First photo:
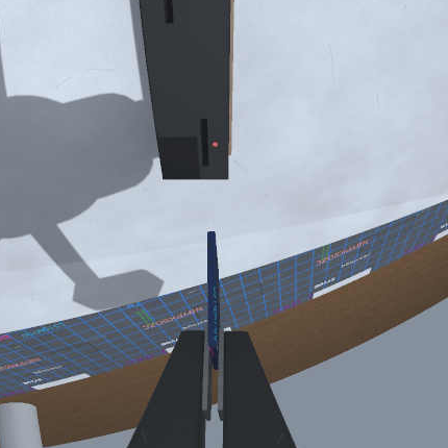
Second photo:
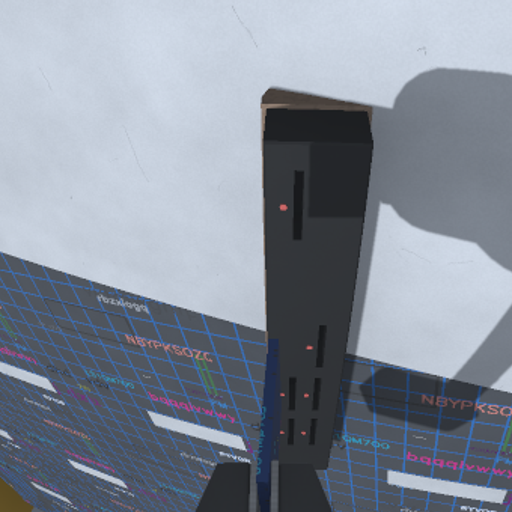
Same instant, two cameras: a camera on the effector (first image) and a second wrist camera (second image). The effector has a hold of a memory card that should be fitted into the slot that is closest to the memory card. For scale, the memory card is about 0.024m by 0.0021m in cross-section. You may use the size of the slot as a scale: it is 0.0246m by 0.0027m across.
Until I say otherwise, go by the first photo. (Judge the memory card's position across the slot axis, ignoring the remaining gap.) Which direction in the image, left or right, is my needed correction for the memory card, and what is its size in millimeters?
Left, 4.4 mm
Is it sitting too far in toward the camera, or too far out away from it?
Too far in toward the camera
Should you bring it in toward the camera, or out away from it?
Out away from it
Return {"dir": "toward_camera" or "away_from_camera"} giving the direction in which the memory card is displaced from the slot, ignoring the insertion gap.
{"dir": "toward_camera"}
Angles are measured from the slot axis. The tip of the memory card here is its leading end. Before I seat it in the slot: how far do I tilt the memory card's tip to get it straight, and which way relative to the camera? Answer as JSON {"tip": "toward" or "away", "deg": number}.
{"tip": "away", "deg": 3}
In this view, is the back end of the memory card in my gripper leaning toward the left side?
No
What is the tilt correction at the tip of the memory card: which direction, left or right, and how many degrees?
Right, 2°
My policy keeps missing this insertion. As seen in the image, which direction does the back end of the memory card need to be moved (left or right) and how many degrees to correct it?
Left, 2 degrees
